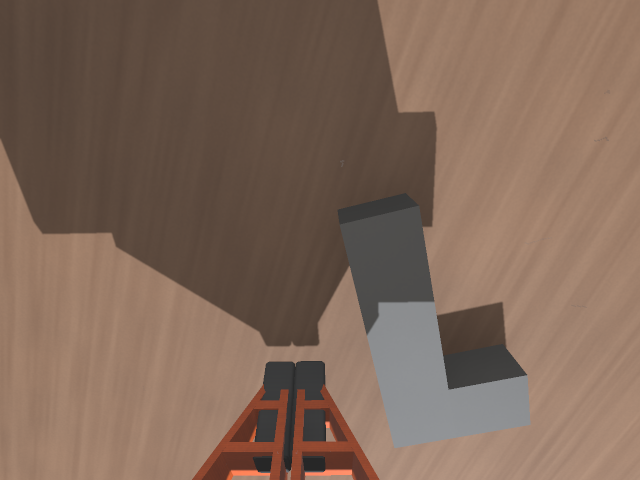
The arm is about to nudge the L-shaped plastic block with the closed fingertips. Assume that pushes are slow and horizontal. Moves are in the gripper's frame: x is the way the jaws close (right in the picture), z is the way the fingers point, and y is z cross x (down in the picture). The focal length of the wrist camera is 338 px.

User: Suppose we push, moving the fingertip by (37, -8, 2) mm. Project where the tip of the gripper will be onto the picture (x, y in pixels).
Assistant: (409, 348)

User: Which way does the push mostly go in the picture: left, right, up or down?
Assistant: right

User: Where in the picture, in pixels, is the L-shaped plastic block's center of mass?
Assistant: (418, 343)

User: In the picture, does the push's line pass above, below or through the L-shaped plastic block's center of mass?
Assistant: Through it

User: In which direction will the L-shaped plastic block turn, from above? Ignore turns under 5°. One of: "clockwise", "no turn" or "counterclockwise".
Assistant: no turn
